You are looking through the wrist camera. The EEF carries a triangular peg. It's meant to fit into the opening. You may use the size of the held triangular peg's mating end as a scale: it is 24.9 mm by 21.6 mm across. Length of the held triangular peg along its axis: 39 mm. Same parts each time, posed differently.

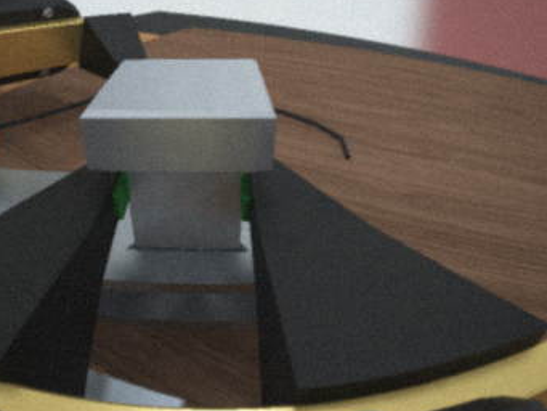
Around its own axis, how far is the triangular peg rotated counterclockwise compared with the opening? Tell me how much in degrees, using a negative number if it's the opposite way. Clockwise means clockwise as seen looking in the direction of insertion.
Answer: 0

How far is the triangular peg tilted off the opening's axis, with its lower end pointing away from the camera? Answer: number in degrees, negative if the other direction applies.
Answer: 0

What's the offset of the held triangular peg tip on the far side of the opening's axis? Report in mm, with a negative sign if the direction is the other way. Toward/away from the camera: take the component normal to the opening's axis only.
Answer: 0.0

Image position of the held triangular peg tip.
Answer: [188, 228]

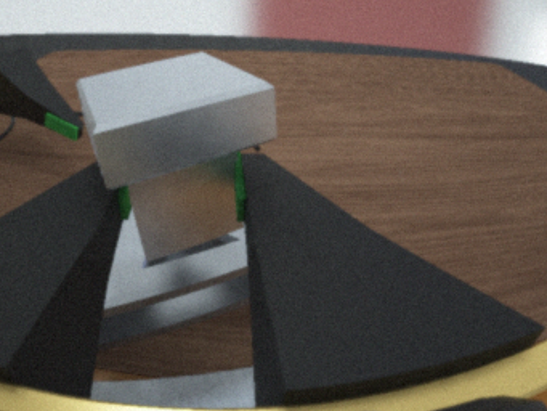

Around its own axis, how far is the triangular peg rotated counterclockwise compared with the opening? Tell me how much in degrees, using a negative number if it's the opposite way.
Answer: -1

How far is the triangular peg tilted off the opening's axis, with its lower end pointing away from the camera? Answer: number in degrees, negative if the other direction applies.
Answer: -1

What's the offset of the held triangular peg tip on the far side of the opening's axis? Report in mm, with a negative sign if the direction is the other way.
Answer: -10.3

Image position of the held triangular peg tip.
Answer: [186, 228]

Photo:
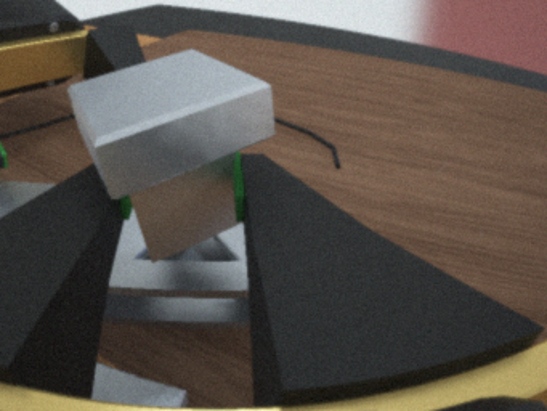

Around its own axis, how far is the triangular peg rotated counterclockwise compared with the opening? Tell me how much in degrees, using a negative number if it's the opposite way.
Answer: 28

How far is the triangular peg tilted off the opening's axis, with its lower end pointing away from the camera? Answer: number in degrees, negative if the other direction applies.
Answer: 0

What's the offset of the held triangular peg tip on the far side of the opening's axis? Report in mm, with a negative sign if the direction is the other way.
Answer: -6.5

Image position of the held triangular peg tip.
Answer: [187, 226]

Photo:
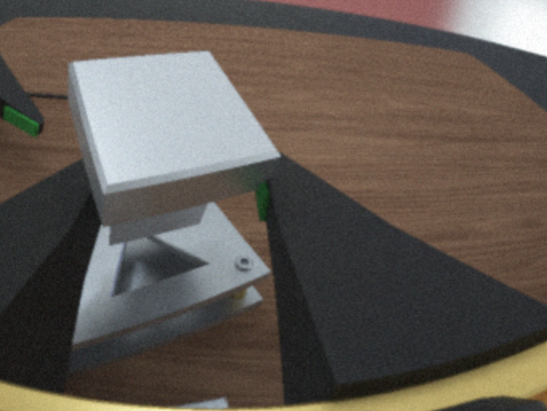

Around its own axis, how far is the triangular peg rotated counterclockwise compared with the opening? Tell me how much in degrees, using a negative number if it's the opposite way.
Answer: -2

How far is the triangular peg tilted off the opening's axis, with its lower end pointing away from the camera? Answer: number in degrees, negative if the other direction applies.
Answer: 14

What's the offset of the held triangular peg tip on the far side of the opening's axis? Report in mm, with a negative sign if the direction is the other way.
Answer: 4.7

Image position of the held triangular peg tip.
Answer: [146, 212]

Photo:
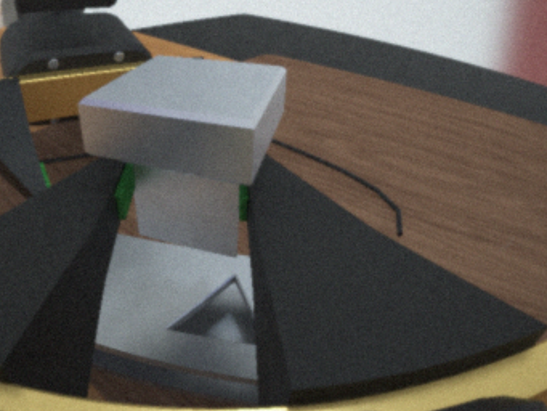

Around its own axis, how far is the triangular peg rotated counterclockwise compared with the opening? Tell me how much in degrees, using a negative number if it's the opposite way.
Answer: -6

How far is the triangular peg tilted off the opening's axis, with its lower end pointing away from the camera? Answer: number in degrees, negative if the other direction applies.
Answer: 0

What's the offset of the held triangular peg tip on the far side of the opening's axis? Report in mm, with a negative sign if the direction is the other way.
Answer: 8.9

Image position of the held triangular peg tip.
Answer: [196, 228]

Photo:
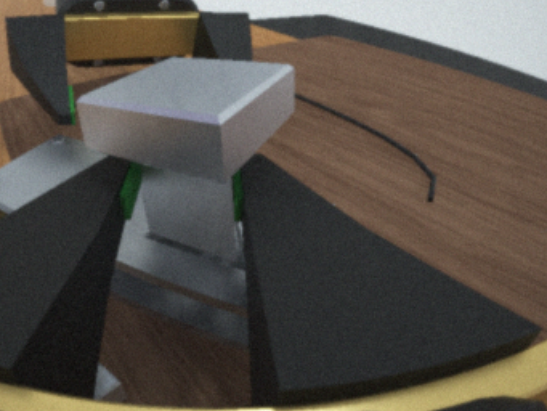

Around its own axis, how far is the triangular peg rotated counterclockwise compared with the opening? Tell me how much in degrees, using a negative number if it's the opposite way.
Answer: -5

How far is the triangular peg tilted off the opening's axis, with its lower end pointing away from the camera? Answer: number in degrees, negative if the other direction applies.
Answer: -2

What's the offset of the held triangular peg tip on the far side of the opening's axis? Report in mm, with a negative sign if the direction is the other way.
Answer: -0.6

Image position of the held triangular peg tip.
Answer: [205, 229]

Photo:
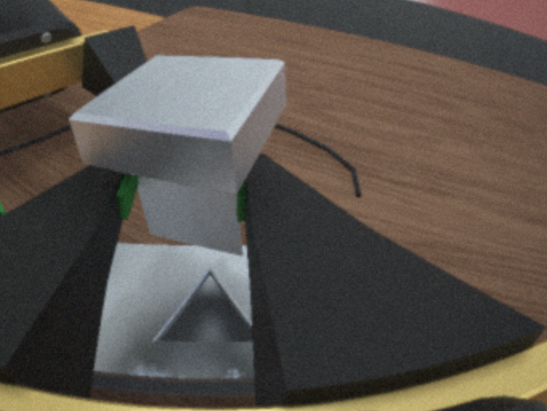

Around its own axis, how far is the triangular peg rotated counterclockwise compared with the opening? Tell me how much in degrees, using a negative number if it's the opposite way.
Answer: -23

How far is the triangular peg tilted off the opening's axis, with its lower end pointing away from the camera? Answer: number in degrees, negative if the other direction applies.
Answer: -5

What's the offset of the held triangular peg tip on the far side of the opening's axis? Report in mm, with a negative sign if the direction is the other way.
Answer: 14.2

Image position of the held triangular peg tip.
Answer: [206, 225]

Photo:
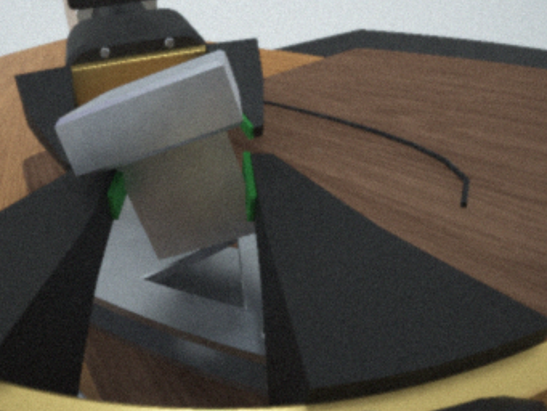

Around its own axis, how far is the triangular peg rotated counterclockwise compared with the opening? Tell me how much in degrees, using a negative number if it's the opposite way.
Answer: 28

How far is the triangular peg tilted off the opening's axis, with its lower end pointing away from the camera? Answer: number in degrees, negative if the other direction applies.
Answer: -7

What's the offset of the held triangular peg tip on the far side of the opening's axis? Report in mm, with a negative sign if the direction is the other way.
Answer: 5.1

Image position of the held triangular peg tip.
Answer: [210, 231]
